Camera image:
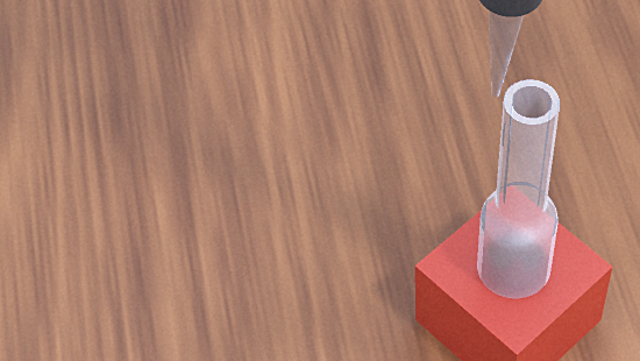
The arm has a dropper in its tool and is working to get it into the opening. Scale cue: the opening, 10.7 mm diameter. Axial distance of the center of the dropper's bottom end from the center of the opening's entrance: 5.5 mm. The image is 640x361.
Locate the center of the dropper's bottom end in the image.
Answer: [495, 94]

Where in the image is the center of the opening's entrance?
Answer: [531, 101]

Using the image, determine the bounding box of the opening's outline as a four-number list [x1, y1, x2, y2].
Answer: [511, 86, 551, 118]

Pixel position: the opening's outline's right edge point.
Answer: [552, 103]

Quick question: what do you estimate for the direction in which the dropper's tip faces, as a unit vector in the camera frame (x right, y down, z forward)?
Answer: [-0.06, 0.47, 0.88]

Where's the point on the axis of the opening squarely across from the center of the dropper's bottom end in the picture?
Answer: [533, 89]

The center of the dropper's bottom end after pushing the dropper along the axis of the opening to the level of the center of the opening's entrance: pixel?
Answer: [494, 106]

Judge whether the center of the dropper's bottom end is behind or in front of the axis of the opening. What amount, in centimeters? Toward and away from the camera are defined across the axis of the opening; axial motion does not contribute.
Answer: In front, 0.27 cm

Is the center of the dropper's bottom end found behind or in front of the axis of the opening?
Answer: In front

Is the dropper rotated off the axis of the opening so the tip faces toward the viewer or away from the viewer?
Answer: Away

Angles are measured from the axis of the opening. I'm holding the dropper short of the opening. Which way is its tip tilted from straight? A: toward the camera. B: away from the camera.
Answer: B

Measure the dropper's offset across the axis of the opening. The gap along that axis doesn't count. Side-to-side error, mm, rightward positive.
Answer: -9.7 mm

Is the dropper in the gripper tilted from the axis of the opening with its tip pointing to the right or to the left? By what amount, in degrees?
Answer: Left, 2 degrees
